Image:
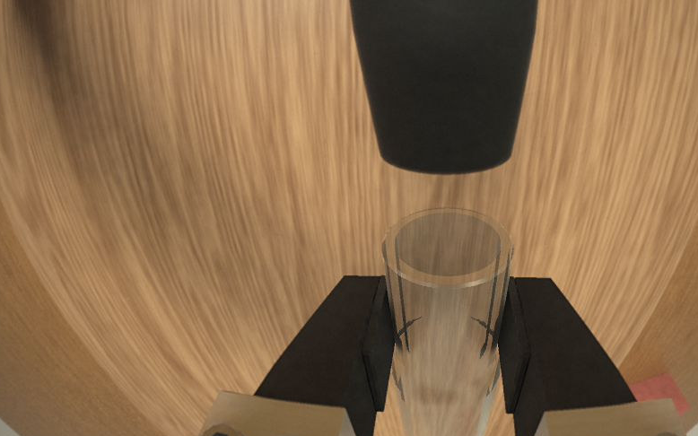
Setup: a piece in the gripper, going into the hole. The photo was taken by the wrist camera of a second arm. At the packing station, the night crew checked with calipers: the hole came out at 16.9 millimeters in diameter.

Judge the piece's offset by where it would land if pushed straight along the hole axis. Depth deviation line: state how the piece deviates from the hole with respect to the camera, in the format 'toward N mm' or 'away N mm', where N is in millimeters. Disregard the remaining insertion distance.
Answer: toward 10 mm
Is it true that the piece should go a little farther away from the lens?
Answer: Yes
